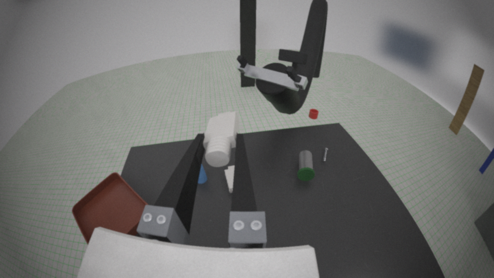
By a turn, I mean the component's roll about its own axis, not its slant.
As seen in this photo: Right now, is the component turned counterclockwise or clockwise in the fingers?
counterclockwise
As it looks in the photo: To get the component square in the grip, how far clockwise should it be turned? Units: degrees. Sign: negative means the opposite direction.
17
